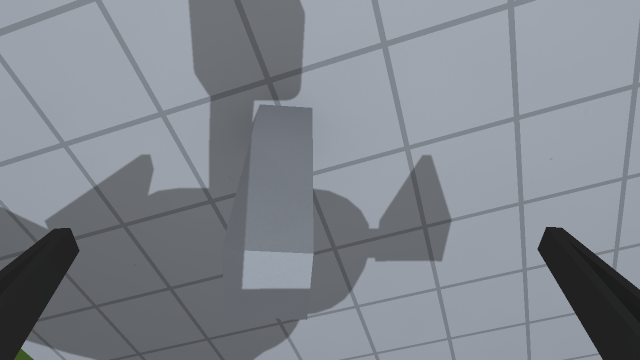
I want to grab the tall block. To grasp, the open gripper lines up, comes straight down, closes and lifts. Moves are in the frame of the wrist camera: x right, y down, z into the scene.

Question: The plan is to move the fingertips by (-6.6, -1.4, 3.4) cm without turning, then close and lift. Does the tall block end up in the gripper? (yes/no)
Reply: no
